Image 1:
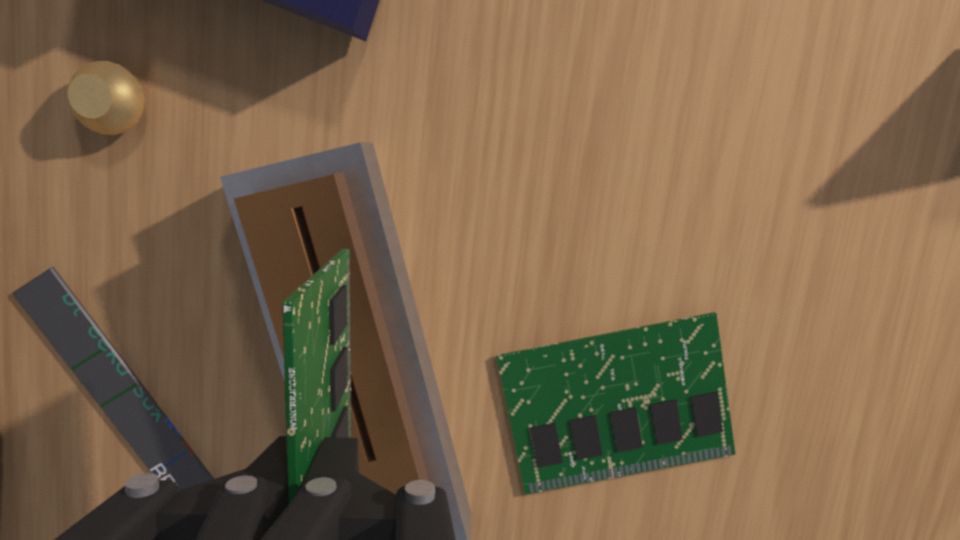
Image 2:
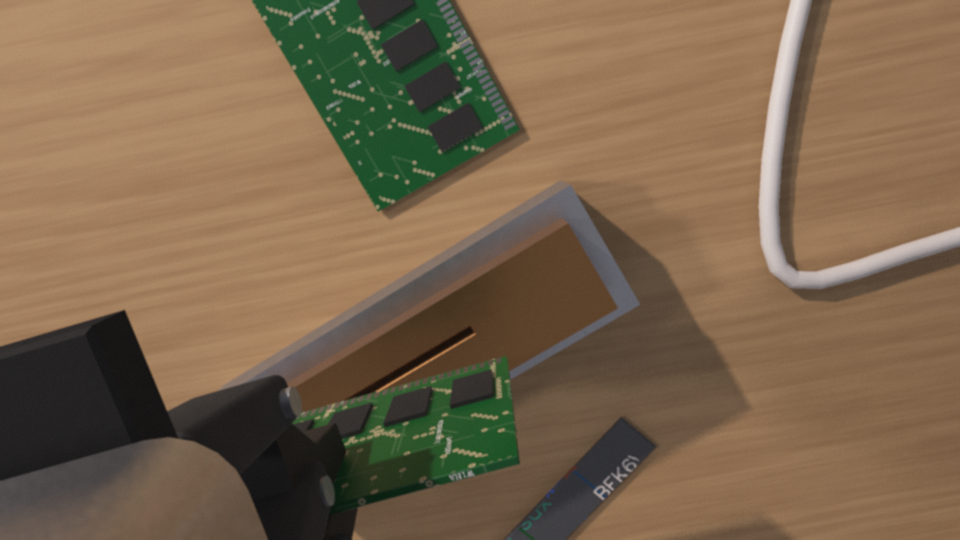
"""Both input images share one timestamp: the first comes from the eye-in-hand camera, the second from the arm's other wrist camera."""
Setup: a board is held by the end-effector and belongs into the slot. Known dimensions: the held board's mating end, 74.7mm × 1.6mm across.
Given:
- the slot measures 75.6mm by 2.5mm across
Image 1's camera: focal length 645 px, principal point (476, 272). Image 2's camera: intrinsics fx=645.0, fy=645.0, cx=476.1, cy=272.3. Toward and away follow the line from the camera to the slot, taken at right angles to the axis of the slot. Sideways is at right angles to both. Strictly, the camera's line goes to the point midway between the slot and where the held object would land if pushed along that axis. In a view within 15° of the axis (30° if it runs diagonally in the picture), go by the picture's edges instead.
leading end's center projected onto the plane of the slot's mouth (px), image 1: (364, 365)
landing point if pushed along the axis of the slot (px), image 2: (374, 364)
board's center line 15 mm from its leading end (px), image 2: (345, 425)
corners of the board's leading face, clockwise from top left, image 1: (342, 255), (349, 255), (352, 535), (345, 535)
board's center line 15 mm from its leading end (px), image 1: (336, 428)
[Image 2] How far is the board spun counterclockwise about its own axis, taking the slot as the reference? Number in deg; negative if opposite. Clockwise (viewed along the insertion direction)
-15
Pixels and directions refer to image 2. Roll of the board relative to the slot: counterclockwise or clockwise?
clockwise
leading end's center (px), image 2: (358, 399)
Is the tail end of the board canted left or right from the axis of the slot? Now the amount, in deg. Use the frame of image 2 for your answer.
left, 1 degree
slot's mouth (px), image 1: (336, 339)
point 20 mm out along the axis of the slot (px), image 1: (319, 364)
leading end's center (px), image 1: (347, 401)
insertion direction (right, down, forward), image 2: [0.00, -0.19, 0.98]
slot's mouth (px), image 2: (358, 397)
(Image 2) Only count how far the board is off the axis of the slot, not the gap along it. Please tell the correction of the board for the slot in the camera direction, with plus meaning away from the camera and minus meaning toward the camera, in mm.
+11 mm
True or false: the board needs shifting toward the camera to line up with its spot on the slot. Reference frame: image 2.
False
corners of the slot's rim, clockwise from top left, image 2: (249, 456), (467, 327), (472, 334), (254, 463)
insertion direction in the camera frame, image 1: [-0.01, -0.20, 0.98]
